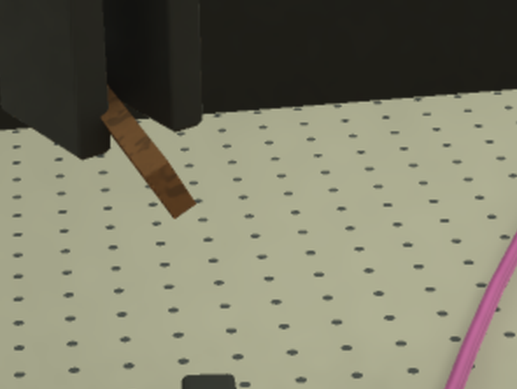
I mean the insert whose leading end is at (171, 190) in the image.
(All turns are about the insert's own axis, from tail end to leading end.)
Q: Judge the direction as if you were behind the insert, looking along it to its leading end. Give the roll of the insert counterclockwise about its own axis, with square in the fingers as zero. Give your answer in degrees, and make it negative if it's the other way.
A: -28
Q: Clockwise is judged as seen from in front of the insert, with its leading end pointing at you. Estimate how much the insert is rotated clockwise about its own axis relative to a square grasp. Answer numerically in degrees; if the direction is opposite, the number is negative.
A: -28
